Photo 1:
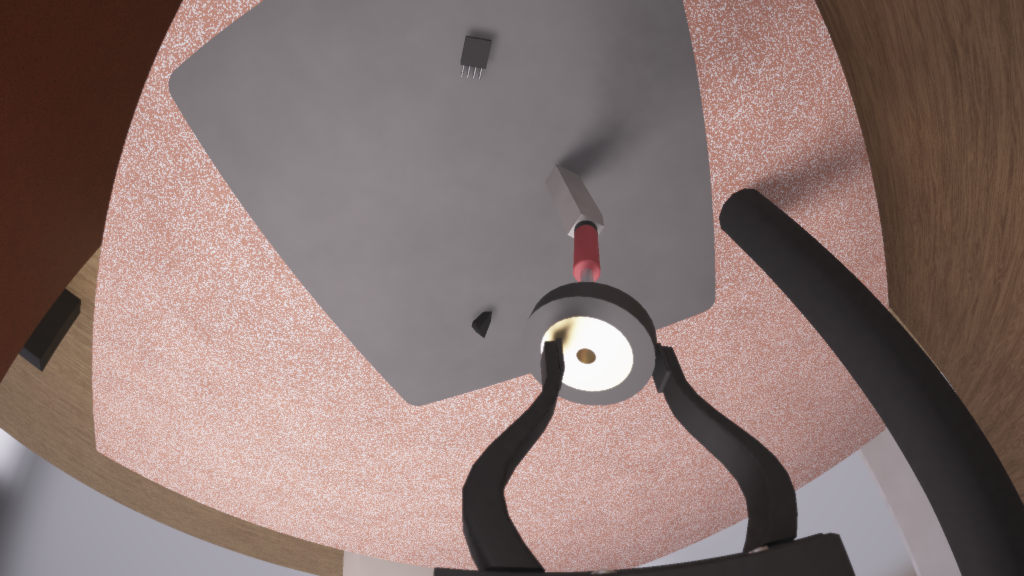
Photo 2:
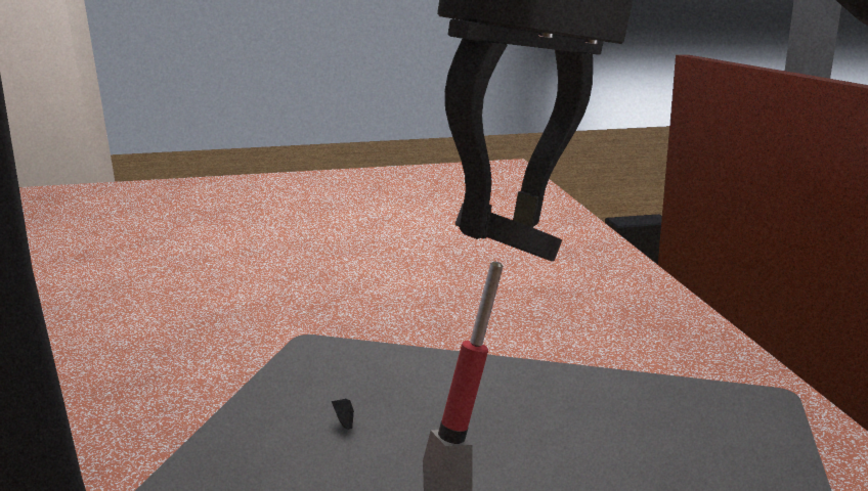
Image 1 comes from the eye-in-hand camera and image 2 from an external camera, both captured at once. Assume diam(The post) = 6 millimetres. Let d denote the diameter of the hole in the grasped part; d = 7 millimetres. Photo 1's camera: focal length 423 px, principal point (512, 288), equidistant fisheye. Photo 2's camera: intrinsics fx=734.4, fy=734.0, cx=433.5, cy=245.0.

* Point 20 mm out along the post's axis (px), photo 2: (508, 218)
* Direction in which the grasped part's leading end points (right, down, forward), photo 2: [-0.35, 0.94, 0.04]
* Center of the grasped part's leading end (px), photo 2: (503, 243)
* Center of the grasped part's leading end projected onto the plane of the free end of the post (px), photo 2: (498, 263)

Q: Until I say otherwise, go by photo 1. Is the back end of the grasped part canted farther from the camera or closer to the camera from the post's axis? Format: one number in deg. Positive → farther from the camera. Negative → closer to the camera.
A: -2
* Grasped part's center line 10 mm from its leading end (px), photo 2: (511, 222)
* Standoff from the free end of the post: 9.2 mm

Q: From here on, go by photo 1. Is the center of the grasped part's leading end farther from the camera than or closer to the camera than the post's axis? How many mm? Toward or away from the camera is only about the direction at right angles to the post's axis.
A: Closer, 1.1 mm

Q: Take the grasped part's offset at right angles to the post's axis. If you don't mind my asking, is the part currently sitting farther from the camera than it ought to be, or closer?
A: closer

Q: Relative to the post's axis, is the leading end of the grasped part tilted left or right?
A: Right

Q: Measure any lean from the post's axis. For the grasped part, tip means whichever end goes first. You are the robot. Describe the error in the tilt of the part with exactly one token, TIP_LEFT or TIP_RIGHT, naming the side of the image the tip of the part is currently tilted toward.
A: TIP_RIGHT

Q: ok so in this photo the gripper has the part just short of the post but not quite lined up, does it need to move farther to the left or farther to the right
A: farther to the left

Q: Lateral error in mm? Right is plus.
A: 1.5 mm
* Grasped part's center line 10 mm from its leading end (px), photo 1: (586, 355)
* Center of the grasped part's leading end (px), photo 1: (591, 338)
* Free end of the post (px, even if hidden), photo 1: (587, 325)
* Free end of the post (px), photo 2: (497, 262)
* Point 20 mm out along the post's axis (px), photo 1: (587, 361)
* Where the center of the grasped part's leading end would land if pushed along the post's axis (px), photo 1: (591, 322)

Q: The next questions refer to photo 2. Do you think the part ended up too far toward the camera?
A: Yes

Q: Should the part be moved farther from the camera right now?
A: Yes
